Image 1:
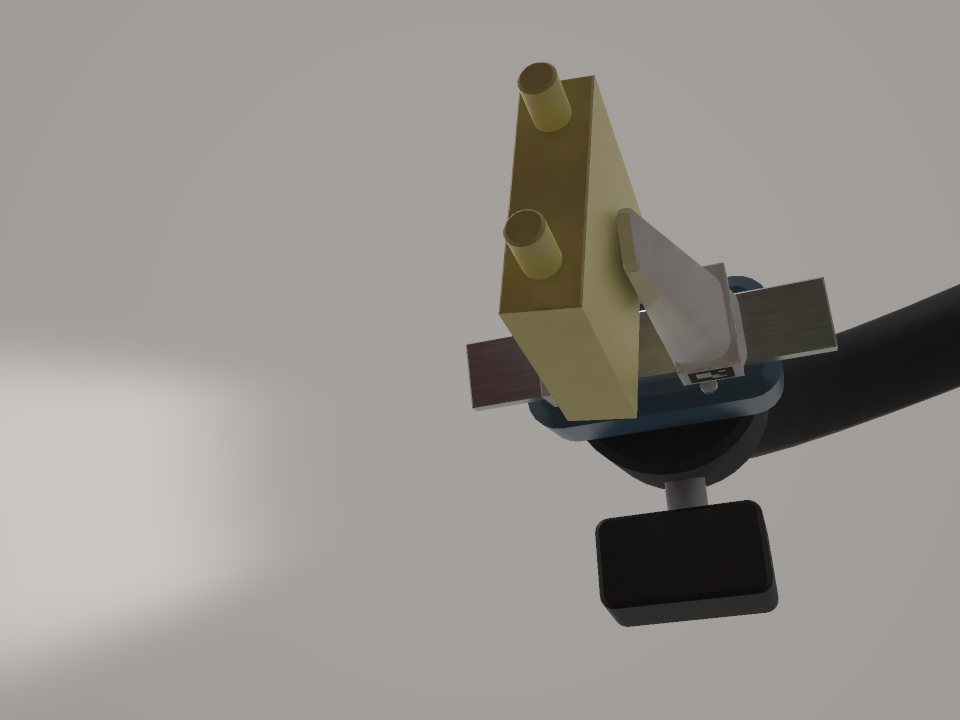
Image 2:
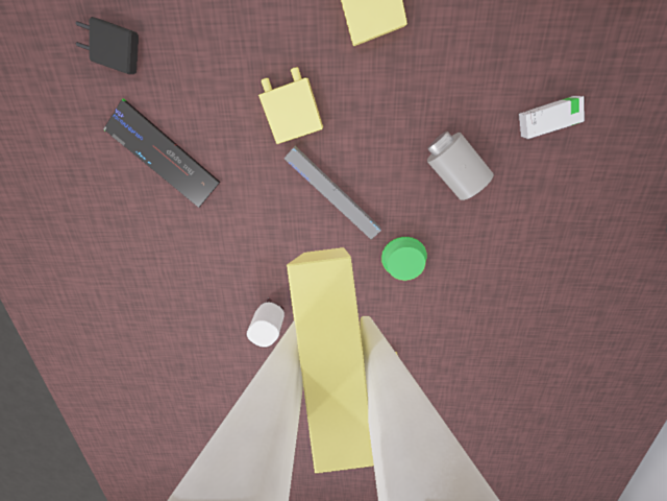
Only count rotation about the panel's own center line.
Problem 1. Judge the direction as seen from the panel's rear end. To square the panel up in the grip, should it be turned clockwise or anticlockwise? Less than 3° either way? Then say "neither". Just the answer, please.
Clockwise
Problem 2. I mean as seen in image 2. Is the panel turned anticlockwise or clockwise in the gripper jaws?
Anticlockwise
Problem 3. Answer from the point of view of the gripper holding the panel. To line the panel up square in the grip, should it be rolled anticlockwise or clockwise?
Clockwise
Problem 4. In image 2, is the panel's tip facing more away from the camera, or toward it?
Away
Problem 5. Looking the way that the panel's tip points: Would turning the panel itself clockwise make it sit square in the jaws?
Yes
